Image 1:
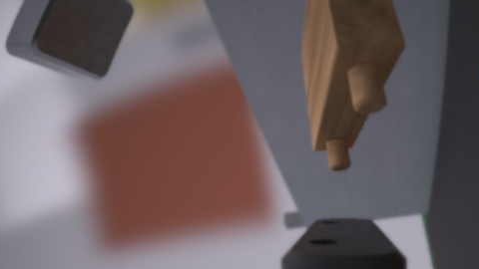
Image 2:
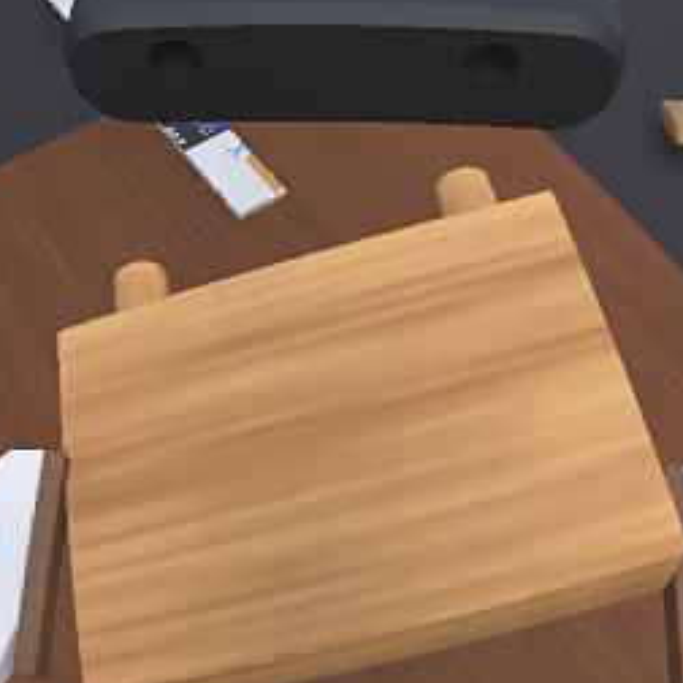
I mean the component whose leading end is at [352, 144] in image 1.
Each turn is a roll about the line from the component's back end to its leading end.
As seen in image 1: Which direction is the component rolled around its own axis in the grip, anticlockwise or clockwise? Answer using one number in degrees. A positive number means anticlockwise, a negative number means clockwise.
-11.0
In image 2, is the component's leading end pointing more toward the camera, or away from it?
away
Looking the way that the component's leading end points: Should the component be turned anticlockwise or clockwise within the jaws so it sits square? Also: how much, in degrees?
clockwise, 11.0 deg
